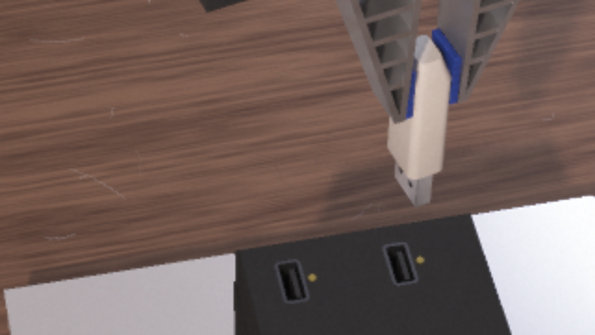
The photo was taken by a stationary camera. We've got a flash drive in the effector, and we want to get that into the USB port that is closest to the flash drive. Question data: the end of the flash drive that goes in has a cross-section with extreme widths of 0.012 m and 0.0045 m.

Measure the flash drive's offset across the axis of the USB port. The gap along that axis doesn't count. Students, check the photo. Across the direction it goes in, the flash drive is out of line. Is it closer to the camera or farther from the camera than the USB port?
Farther
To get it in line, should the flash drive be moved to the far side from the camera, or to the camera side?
To the camera side, 4 mm.
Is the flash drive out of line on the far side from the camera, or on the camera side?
On the far side from the camera, 4 mm.
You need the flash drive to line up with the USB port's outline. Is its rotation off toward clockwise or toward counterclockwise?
It's off toward counterclockwise.
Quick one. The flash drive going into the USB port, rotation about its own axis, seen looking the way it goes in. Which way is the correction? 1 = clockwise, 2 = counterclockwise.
1
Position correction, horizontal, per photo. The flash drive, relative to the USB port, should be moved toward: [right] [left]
Left
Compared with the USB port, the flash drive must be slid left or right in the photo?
Left
